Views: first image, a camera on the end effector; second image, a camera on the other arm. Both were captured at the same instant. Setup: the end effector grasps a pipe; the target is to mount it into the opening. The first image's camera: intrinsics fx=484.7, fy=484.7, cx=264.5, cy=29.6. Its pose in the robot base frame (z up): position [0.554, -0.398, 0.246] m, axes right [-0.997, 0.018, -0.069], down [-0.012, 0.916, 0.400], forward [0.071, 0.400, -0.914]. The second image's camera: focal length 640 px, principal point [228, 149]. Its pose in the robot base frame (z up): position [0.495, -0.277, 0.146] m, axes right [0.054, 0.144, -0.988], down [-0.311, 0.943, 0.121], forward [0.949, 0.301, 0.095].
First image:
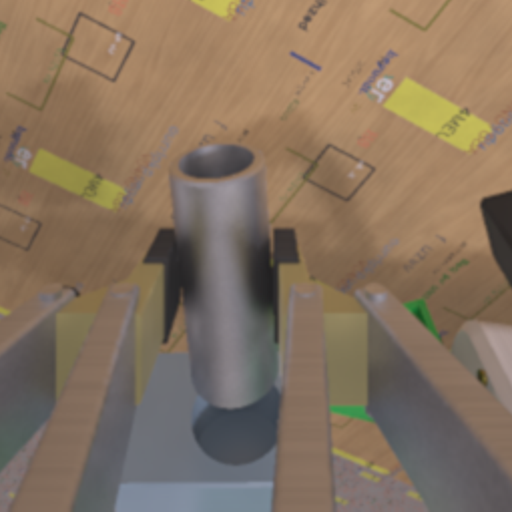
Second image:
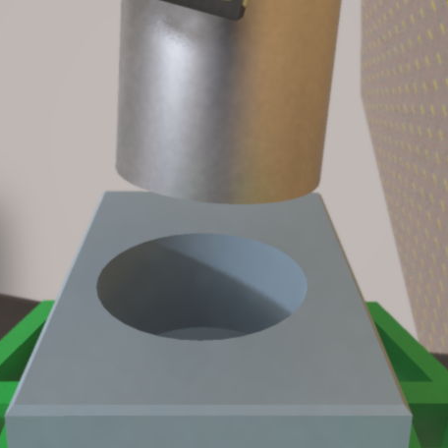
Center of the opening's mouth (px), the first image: [238, 413]
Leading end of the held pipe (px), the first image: [235, 366]
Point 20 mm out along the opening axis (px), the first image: [237, 359]
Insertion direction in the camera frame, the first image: [0.01, 0.97, 0.25]
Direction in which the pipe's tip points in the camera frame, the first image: [0.07, 0.98, 0.19]
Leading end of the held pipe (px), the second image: [218, 169]
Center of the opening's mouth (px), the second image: [202, 278]
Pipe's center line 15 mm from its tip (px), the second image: [227, 52]
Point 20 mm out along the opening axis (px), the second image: [203, 137]
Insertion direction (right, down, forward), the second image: [-0.02, 0.95, 0.31]
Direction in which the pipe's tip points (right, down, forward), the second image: [-0.08, 0.96, 0.25]
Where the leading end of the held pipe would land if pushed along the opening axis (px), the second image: [217, 275]
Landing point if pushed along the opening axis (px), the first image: [236, 406]
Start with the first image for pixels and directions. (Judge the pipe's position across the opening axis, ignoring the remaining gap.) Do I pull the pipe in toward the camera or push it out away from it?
Pull it in toward the camera, 2.0 mm.
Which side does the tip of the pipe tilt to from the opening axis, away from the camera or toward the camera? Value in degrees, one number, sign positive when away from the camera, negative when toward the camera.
-4
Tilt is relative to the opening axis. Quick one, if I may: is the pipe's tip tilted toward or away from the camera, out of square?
Toward
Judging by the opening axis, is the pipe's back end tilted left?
Yes
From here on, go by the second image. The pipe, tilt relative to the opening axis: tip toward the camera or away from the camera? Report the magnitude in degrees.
Toward, 3°
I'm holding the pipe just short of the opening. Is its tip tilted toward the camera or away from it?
Toward the camera.
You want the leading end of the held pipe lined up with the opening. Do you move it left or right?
Left
